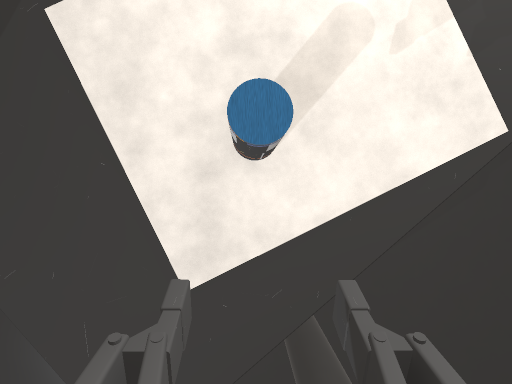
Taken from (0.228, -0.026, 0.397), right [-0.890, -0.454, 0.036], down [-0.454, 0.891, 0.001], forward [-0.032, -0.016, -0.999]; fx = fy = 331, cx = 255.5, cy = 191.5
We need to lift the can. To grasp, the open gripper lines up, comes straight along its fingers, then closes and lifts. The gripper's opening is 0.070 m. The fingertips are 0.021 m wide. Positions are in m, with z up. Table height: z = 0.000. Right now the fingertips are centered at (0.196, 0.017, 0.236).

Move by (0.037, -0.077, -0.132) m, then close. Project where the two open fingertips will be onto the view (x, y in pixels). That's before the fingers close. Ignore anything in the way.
(217, 154) and (296, 155)

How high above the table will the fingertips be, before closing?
0.104 m

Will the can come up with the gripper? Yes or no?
No

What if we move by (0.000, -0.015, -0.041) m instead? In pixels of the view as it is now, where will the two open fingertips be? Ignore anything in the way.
(213, 255) and (327, 255)

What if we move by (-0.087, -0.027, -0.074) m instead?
(333, 286) and (429, 286)

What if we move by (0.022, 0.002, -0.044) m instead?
(168, 263) and (282, 264)

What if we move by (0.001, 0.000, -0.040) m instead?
(200, 277) and (315, 277)
